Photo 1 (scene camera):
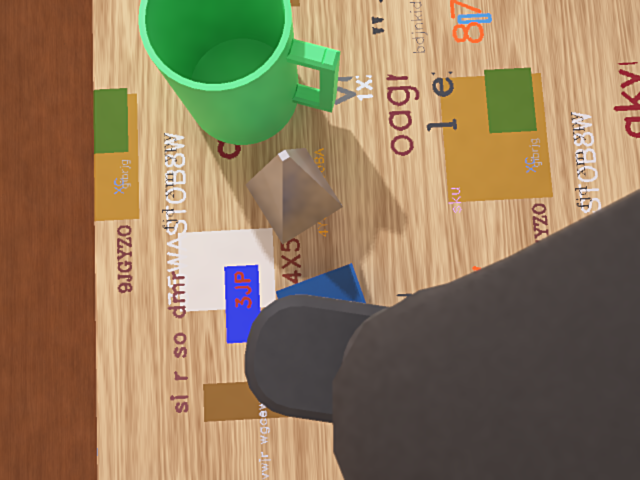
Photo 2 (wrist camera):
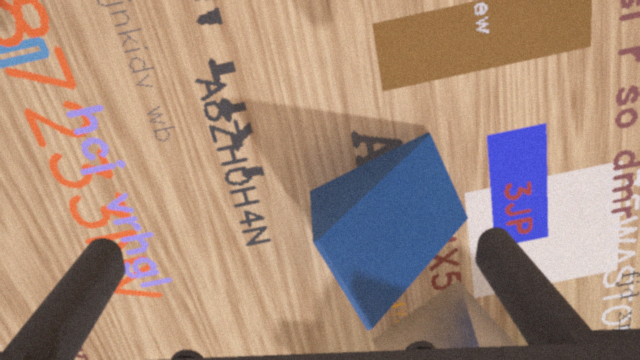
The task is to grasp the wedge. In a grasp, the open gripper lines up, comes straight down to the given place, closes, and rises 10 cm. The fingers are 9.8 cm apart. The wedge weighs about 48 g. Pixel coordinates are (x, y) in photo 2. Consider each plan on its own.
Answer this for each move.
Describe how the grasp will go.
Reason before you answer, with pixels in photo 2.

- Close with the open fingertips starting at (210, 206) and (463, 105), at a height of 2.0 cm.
Way in: clear.
Between the pads: nothing. They close 0.7 cm to the side of it.
Answer: The fingers miss it, and close on air.

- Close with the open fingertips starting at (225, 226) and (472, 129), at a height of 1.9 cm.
Way in: clear.
The fingers overlap it by 2.3 cm from their tips.
They meet a corner or a slope.
That's too steep for friction to hold.
Answer: It slips out as the fingers close.
